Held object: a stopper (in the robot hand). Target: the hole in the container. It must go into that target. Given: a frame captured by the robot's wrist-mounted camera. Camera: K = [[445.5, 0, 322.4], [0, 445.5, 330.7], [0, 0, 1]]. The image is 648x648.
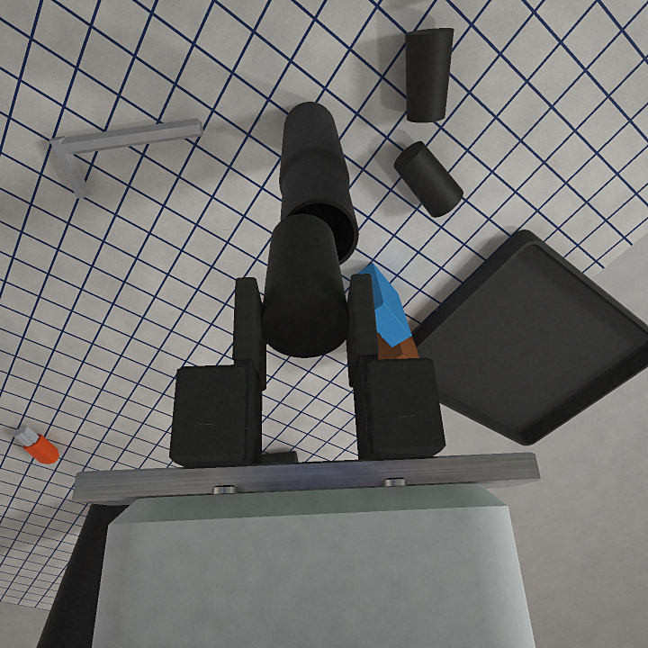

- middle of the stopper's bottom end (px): (302, 242)
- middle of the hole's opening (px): (319, 236)
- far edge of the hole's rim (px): (320, 267)
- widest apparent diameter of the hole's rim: 70 px
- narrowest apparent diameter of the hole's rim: 64 px
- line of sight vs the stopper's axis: 34°
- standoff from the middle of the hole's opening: 4 mm
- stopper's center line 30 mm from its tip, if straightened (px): (303, 292)
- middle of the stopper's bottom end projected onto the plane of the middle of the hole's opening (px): (302, 236)
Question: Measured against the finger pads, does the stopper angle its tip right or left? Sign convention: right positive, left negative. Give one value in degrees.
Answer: 0
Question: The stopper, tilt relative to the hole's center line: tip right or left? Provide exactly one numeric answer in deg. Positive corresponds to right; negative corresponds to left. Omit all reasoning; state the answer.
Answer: 0
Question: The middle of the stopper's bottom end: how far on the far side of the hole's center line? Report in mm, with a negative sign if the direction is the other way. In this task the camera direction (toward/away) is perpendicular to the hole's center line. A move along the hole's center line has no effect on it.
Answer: 0
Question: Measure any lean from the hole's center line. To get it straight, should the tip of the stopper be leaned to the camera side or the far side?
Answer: Lean it 7° to the far side.
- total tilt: 7°
